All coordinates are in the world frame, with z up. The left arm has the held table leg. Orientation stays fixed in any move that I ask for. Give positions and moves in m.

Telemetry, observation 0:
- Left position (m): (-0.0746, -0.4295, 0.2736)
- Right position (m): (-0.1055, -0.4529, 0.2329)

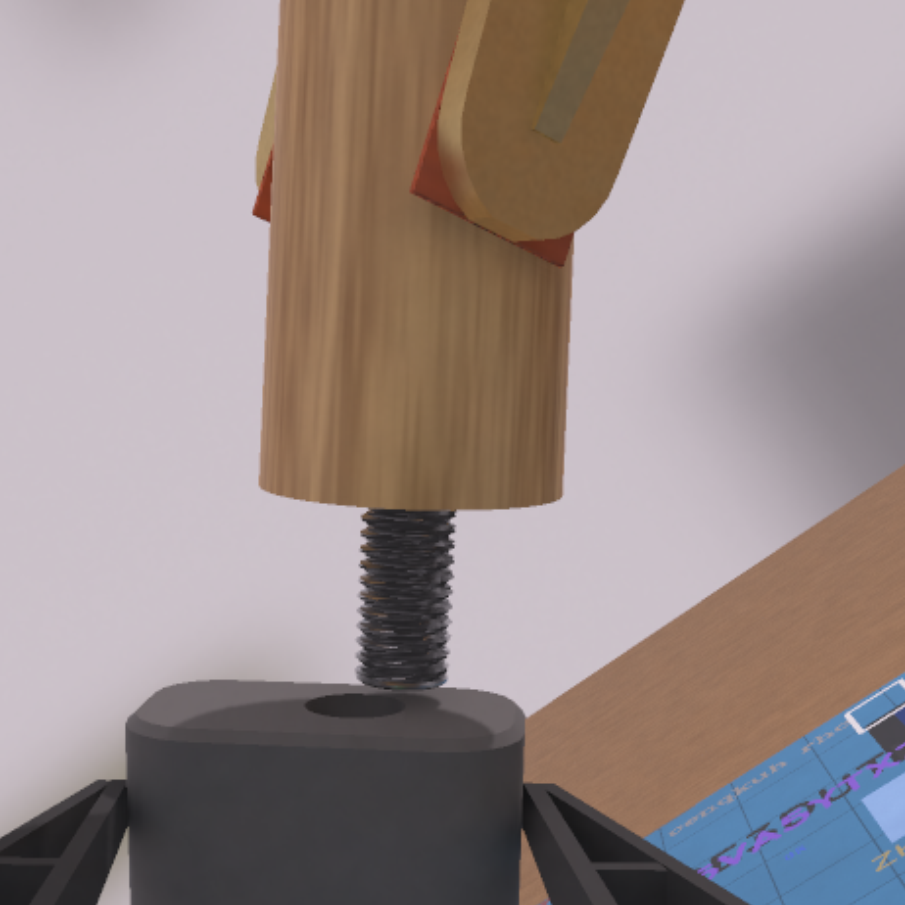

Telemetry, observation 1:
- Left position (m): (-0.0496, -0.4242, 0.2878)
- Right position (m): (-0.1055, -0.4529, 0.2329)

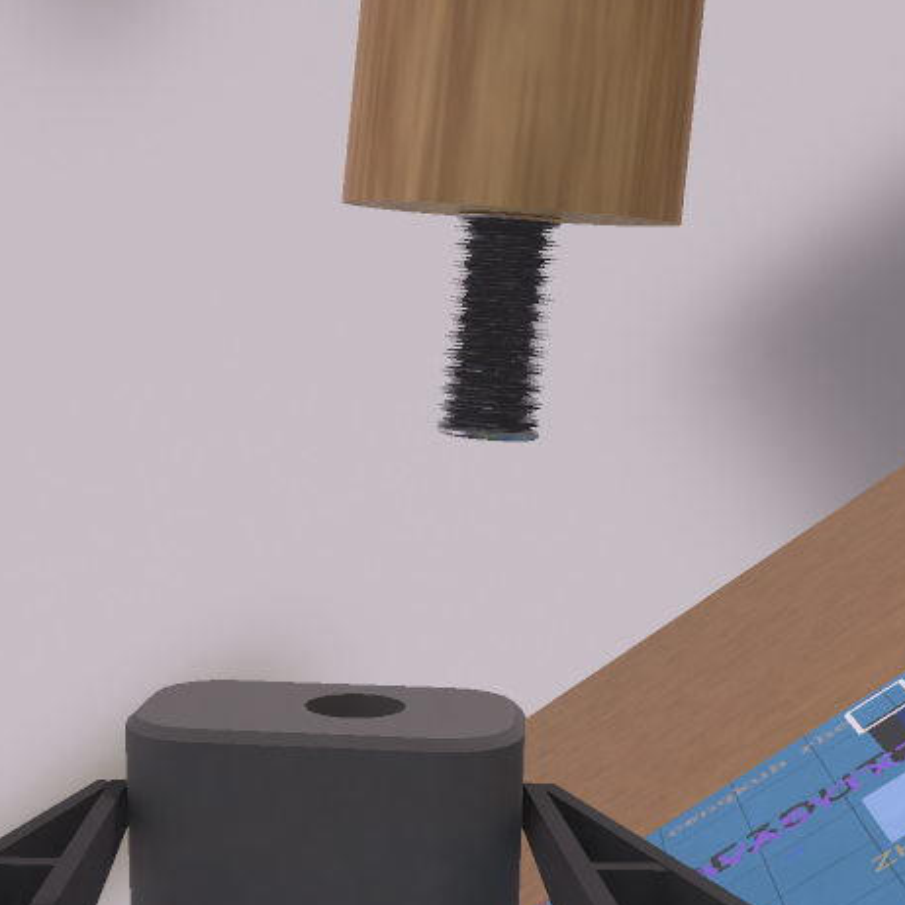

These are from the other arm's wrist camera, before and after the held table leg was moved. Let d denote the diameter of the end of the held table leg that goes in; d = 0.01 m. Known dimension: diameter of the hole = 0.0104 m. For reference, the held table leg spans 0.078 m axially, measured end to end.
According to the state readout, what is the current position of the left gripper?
(-0.0496, -0.4242, 0.2878)
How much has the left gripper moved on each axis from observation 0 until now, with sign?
(0.0250, 0.0053, 0.0142)
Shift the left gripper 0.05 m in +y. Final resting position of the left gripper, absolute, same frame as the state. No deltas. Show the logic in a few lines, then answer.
Now at (-0.0496, -0.4242, 0.2878)
Move by (0.0000, 0.0500, 0.0000)
x: -0.0496 + 0.0000 = -0.0496
y: -0.4242 + 0.0500 = -0.3742
z: 0.2878 + 0.0000 = 0.2878
Answer: (-0.0496, -0.3742, 0.2878)
